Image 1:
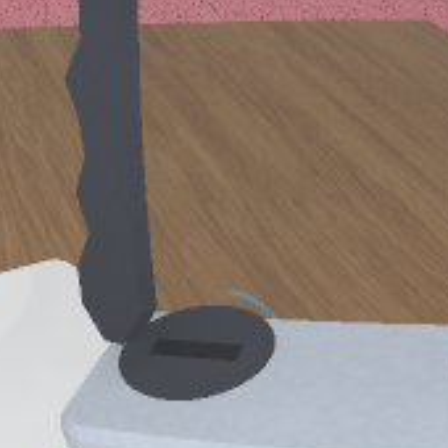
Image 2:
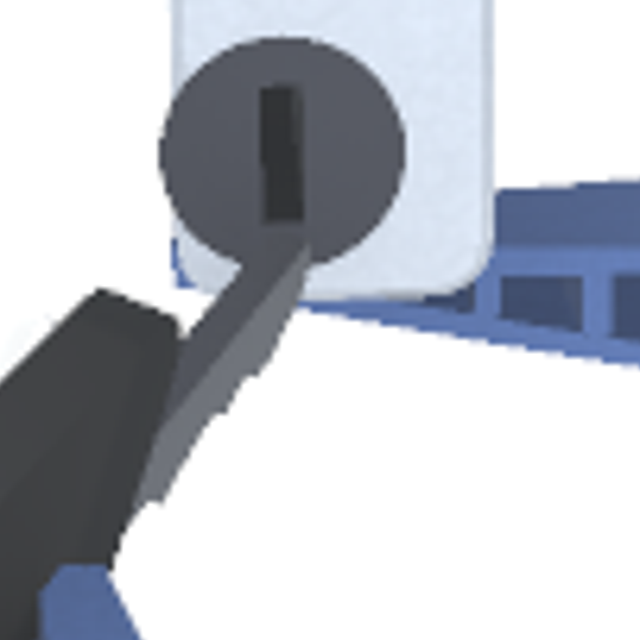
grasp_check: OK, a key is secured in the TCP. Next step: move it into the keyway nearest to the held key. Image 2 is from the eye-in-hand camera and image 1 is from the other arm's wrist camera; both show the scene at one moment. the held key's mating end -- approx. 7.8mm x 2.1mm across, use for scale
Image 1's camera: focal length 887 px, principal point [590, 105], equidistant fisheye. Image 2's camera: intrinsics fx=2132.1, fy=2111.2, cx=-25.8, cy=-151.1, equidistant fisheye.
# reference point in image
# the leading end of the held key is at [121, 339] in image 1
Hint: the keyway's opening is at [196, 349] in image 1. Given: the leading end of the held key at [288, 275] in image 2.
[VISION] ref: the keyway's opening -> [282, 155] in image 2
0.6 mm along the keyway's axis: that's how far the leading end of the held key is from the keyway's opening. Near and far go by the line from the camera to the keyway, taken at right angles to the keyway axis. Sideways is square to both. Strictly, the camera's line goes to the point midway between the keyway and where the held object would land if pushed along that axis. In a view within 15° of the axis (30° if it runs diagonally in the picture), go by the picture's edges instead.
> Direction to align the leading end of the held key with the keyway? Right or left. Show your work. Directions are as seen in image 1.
Leading end at [121, 339], keyway at [196, 349]
Gap along the axis ≈ 0.6 mm
Pushed straight in, it lands at [123, 345]
Its miss has a component of 69.0 px left
Scale that way ≈ 11.38 px/mm
Offset = 69.0 / 11.38 = 6.1 mm
=> Right
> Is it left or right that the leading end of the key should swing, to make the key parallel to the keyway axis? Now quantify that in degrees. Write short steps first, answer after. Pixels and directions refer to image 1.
Leading end at [121, 339]
20 mm back along its center line: [100, 103]
If it were straight, that would be at [68, 118]
The difference has a component of 32.9 px right
At about 12.05 px/mm, that's 32.9 / 12.05 = 2.7 mm
Its rear end leans asin(2.7 / 20) = 8° that way, so its leading end points left
=> Right, 8°
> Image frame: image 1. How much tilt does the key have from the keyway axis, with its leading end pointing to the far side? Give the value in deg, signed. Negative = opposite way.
-15
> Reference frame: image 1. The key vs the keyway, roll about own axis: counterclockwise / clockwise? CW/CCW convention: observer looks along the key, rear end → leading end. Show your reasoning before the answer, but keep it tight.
Across its leading end, its midline runs from [113, 342] to [130, 336]
Matched to the keyway, that would run from [116, 343] to [127, 336]
So it's rolled about 18° clockwise
=> Clockwise
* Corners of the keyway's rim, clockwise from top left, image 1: [159, 338], [244, 344], [236, 361], [148, 354]
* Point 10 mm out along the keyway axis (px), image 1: [171, 244]
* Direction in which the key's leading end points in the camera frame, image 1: [0.02, 1.00, 0.05]
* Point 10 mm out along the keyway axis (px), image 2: [287, 210]
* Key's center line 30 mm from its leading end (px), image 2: [103, 510]
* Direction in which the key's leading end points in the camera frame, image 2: [0.40, -0.17, 0.90]
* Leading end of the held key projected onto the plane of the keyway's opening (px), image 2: [287, 272]
